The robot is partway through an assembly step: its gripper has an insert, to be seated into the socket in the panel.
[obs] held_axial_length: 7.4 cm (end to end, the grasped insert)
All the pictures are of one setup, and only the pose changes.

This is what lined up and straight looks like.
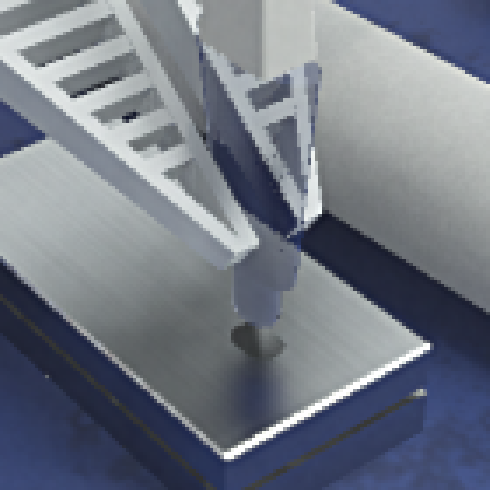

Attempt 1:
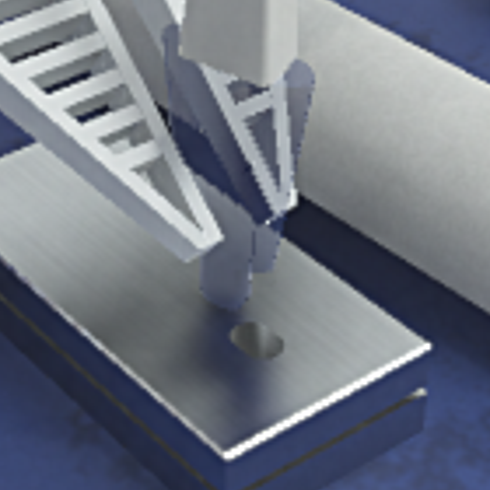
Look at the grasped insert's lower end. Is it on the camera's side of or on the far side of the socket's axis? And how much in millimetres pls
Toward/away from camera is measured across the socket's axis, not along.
8.5 mm to the far side
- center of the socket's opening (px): (257, 340)
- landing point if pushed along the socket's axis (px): (223, 300)

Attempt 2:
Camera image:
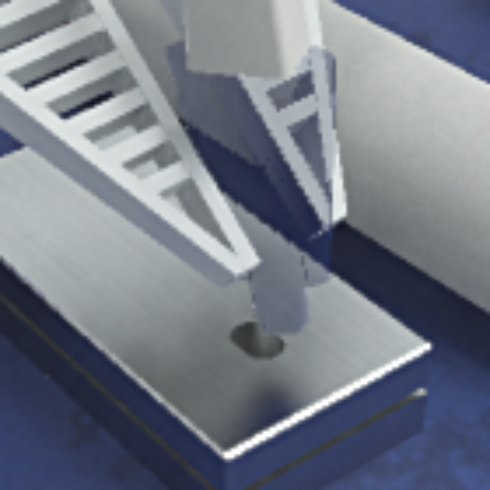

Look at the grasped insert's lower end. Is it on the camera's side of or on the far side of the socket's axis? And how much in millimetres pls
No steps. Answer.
3.6 mm to the camera's side
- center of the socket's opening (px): (257, 340)
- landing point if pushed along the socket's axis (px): (282, 358)

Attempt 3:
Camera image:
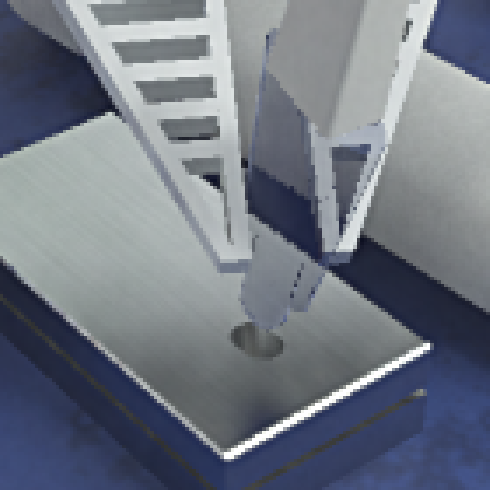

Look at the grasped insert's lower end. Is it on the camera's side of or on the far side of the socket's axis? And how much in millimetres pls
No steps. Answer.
3.7 mm to the camera's side
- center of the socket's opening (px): (257, 340)
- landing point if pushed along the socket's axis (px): (261, 359)

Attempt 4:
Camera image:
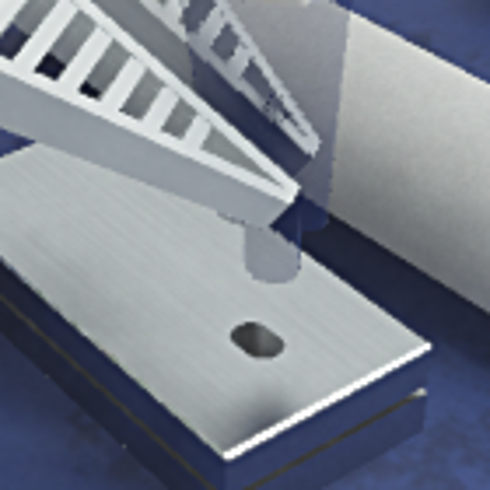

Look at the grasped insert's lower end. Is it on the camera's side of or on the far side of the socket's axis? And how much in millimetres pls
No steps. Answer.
0.5 mm to the camera's side
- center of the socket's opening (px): (257, 340)
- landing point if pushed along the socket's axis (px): (272, 343)

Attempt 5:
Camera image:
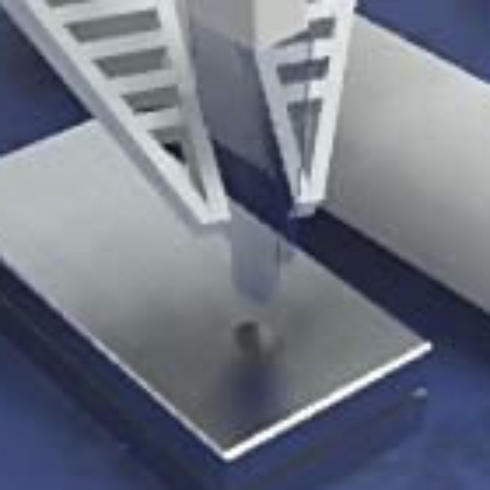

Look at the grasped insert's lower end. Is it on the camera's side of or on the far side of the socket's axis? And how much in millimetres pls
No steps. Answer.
2.3 mm to the far side
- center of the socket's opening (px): (257, 340)
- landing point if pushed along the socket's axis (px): (255, 329)

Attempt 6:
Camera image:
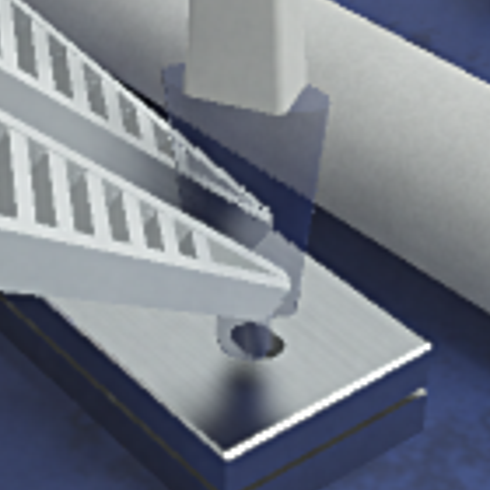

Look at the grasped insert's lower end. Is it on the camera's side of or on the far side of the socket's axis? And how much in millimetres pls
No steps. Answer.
4.1 mm to the camera's side
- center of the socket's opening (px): (257, 340)
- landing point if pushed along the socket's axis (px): (243, 361)

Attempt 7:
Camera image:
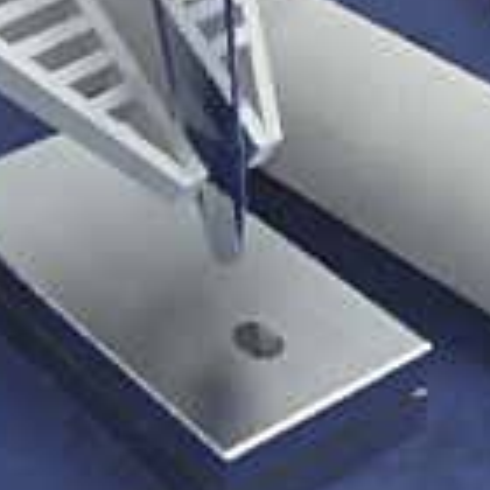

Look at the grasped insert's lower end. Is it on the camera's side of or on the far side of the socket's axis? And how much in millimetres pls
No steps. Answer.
5.0 mm to the far side
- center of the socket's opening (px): (257, 340)
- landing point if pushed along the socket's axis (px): (226, 316)
